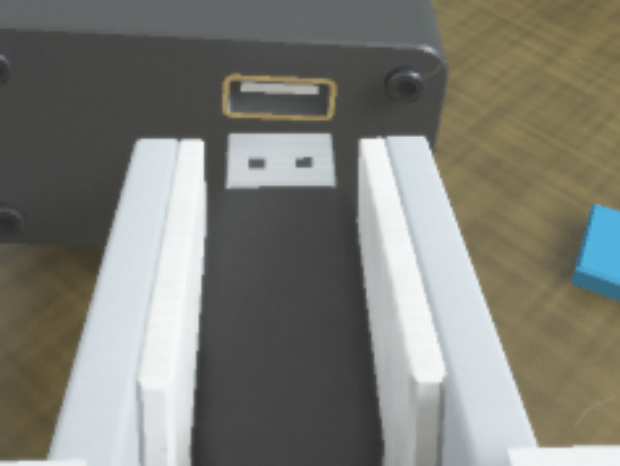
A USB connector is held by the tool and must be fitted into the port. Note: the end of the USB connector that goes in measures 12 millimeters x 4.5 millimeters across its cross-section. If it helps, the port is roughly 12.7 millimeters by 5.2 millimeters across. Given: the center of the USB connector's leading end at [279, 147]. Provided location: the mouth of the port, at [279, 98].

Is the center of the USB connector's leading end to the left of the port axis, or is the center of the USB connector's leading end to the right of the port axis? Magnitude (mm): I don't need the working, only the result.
0.0 mm
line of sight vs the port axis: 38 degrees
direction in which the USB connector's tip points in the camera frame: [-0.04, -0.46, 0.88]

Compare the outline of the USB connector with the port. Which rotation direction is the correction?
Clockwise

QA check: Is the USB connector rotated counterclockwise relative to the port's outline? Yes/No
Yes
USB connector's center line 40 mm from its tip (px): [287, 446]

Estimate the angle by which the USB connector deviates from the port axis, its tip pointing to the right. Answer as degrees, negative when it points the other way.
0
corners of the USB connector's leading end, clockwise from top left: [227, 132], [331, 131], [330, 162], [228, 163]
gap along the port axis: 9.8 mm
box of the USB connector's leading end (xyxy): [227, 131, 331, 163]
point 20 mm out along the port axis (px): [280, 211]
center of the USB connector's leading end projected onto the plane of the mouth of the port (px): [279, 96]

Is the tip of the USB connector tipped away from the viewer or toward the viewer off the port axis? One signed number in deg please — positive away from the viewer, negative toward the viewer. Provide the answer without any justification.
3

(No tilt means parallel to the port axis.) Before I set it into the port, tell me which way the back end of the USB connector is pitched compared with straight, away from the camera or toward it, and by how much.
Toward the camera by 3°
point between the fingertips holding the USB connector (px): [281, 232]
